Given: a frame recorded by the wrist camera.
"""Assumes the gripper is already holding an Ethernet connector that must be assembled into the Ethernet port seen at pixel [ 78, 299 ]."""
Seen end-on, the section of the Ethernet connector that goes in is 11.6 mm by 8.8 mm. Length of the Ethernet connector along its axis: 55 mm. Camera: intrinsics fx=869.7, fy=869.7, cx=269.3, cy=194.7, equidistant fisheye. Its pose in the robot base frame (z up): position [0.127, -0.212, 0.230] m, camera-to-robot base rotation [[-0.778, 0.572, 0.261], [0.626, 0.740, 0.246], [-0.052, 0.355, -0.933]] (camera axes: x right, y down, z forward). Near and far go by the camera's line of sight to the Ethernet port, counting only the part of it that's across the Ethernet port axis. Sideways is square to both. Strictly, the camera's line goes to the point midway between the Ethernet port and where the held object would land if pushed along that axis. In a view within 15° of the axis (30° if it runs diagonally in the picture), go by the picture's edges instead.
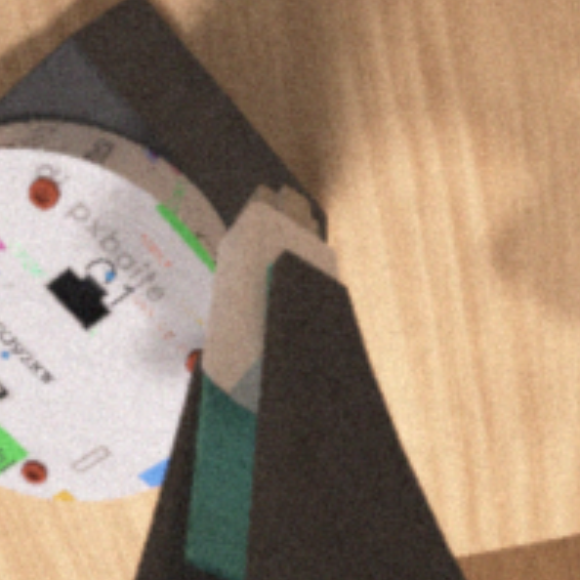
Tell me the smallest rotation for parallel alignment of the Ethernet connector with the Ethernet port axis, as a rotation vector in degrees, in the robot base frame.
[1, 3, 0]
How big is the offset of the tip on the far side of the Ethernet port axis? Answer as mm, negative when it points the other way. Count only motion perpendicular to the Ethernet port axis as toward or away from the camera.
-32.5
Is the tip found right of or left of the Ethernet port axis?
right
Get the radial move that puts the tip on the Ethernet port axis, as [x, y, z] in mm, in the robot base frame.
[42.5, -8.0, 0.0]
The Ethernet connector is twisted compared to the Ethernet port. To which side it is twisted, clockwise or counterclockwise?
Counterclockwise
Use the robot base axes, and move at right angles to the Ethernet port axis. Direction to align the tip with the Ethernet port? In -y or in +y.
-y
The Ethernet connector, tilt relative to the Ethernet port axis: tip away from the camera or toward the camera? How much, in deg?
away, 2 degrees
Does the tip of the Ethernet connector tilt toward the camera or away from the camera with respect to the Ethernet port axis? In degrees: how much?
away, 2 degrees
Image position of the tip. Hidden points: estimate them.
(277, 217)
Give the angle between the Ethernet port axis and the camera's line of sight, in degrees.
32 degrees
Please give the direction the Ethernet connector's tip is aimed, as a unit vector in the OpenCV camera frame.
[0.00, -0.34, 0.94]
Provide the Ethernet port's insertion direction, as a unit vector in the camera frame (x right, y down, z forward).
[0.05, -0.35, 0.93]
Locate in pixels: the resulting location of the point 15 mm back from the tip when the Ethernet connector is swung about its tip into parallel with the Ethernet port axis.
(273, 254)
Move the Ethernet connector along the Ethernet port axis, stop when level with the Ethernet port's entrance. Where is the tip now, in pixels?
(279, 203)
